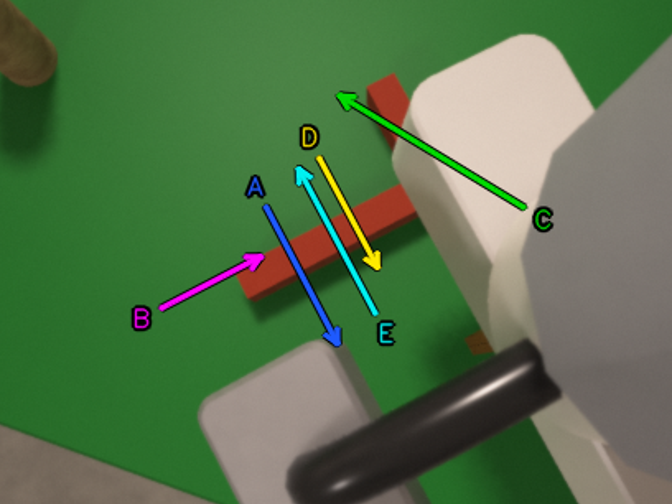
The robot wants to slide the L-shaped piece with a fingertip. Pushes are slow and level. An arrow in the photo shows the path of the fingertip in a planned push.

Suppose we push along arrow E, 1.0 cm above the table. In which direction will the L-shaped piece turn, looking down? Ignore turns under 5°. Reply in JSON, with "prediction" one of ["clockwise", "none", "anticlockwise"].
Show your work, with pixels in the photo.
The push goes from (375, 313) to (298, 168).
In the photo, it goes mostly up.
The center of mass is at (364, 201).
The push's line passes left of the center of mass.
Pushing up, left of the center of mass, turns it clockwise.
Answer: {"prediction": "clockwise"}
